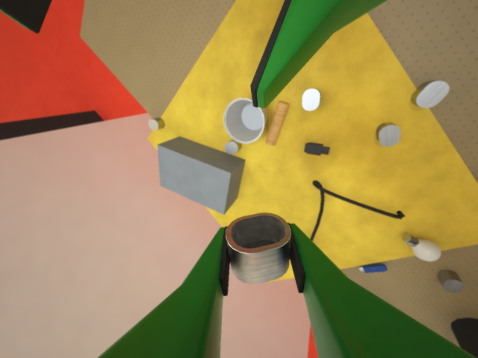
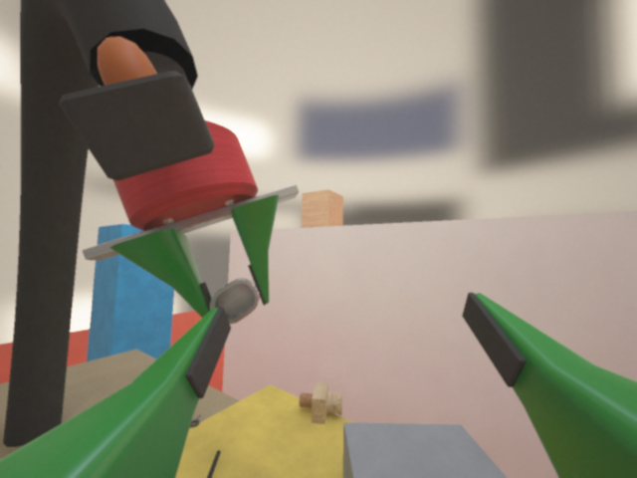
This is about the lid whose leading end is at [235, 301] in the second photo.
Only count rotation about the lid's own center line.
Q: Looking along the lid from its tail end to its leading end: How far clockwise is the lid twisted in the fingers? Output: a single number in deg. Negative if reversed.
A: +12.2
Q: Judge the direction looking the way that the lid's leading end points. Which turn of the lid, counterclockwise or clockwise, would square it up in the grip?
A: counterclockwise
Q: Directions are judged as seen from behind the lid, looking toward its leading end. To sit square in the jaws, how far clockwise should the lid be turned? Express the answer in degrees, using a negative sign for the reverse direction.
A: -12.2
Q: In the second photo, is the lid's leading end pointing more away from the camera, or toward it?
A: toward
